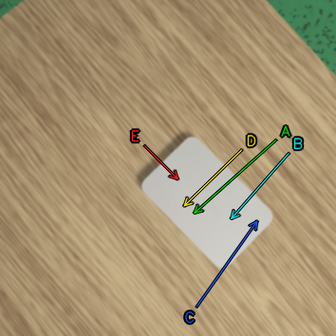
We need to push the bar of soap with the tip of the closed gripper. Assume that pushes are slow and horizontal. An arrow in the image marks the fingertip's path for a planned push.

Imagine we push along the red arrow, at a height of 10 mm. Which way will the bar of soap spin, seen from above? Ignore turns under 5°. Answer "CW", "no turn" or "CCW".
no turn
